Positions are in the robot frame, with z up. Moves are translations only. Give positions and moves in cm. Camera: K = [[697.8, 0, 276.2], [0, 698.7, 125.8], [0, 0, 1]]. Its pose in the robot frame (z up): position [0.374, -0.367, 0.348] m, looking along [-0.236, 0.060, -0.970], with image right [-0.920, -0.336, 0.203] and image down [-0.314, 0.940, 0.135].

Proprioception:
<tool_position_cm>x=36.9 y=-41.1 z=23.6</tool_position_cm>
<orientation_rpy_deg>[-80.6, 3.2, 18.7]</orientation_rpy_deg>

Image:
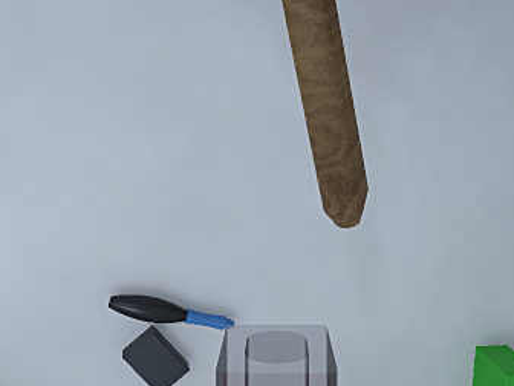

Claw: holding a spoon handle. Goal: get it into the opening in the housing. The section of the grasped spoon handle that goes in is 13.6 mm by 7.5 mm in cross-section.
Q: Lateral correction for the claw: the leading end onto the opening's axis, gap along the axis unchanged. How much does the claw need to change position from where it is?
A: x=2.0 y=0.3 z=2.6
